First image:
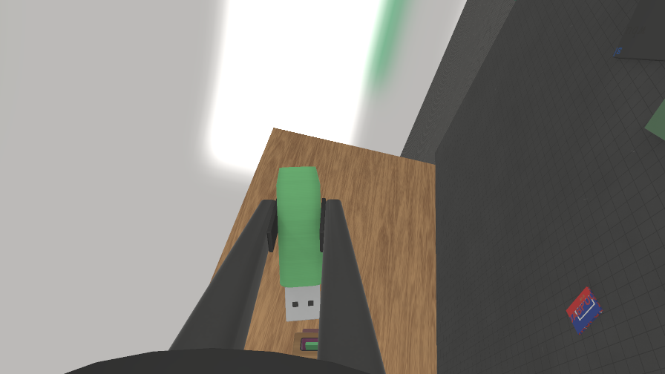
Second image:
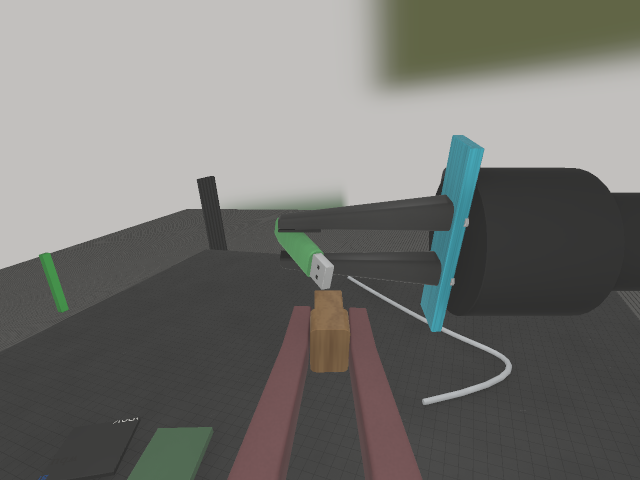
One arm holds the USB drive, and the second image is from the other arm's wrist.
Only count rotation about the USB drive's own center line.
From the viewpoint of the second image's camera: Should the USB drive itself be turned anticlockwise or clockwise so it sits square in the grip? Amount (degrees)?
9 degrees anticlockwise

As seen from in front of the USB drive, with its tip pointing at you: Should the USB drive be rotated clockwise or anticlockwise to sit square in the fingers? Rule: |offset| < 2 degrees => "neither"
Anticlockwise

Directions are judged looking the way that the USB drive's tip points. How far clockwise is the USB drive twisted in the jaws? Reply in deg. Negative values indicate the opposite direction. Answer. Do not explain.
-9

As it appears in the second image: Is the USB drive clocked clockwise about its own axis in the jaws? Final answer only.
Yes
